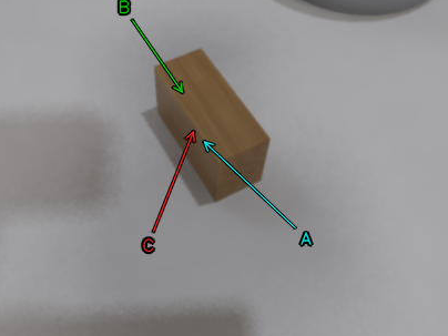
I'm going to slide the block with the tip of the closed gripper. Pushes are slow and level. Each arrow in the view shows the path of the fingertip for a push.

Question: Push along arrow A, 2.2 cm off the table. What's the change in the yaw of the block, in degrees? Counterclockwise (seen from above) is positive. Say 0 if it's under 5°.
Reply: -23
